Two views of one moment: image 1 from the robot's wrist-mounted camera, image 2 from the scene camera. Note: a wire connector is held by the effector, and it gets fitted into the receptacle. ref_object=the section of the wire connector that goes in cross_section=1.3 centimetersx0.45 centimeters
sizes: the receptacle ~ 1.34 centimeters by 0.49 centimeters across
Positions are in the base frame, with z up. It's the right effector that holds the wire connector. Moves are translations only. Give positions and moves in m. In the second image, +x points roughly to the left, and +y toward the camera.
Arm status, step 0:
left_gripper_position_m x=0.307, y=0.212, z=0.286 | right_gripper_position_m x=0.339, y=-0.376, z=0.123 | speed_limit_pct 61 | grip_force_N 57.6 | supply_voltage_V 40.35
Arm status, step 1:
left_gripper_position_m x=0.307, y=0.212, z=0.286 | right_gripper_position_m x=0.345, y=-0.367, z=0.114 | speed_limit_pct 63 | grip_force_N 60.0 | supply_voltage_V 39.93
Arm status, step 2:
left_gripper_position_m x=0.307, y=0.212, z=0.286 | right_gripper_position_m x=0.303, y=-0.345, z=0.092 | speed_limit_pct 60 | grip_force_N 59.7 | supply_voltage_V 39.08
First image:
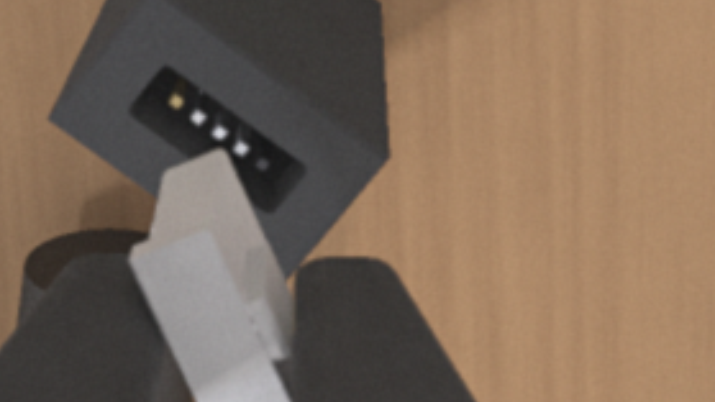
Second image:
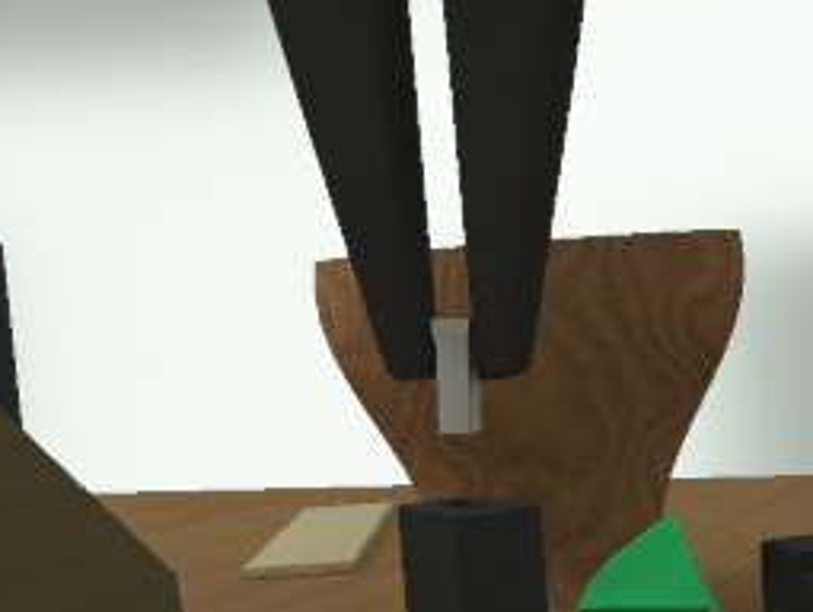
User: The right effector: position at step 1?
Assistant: x=0.345, y=-0.367, z=0.114
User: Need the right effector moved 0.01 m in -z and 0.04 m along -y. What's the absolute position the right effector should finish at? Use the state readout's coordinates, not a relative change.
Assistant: x=0.303, y=-0.385, z=0.082
